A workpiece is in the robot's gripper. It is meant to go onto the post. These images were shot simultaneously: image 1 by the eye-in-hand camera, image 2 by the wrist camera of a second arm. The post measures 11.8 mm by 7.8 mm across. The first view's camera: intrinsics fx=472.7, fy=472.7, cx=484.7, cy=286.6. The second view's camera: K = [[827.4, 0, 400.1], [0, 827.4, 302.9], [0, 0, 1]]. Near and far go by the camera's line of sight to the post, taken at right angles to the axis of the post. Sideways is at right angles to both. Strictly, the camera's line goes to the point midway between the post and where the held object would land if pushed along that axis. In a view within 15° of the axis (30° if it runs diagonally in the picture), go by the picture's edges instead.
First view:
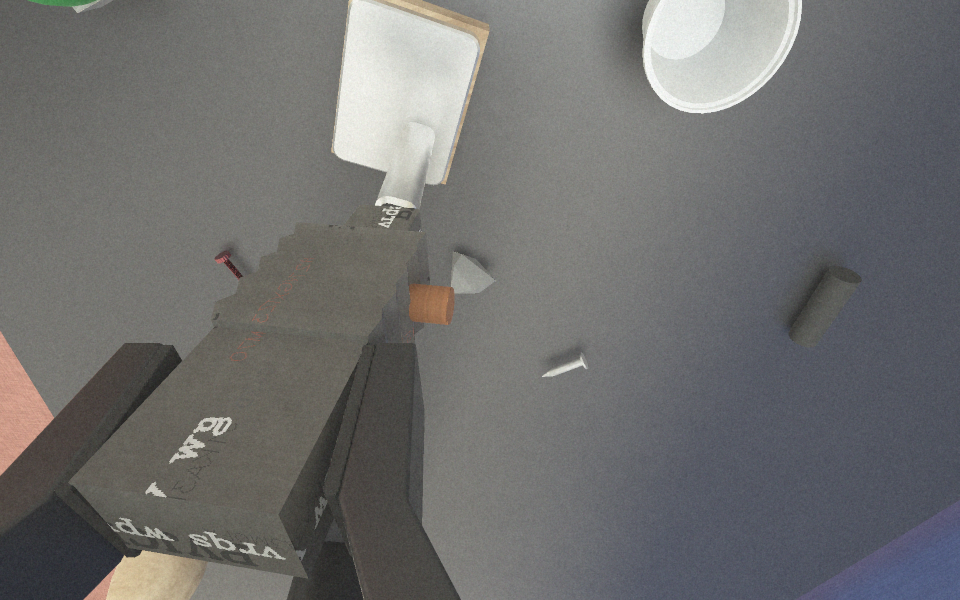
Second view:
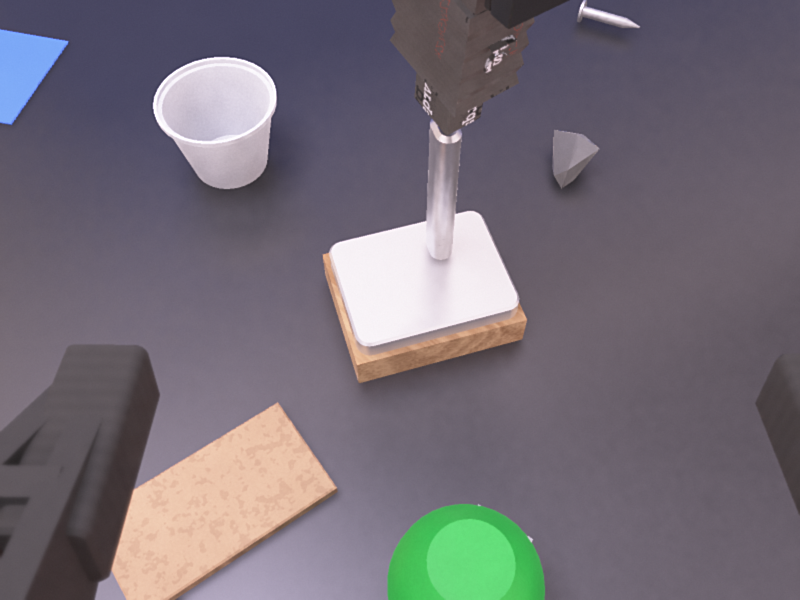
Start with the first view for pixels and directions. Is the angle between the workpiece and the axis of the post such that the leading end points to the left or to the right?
right
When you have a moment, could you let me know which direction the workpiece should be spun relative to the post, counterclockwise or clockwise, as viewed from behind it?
Clockwise
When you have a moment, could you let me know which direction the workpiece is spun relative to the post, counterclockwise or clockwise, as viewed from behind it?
Counterclockwise
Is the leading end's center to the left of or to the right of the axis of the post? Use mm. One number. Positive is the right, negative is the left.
0
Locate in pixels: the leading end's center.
[391, 227]
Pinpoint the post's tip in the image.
[395, 213]
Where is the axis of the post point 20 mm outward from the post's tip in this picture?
[383, 256]
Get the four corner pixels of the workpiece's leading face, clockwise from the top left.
[358, 203], [420, 208], [423, 249], [365, 244]
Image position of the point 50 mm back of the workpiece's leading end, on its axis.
[303, 364]
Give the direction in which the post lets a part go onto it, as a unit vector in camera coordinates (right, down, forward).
[0.00, -0.63, 0.78]
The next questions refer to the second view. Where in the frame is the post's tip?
[446, 125]
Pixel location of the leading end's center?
[447, 107]
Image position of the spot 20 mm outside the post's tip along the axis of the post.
[449, 70]
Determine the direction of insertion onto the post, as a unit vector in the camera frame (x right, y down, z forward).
[0.00, 0.54, 0.84]
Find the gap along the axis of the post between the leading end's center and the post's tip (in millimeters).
7 mm
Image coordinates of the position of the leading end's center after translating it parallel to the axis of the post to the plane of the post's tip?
[446, 125]
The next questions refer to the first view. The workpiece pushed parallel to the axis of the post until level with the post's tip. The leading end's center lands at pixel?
[395, 213]
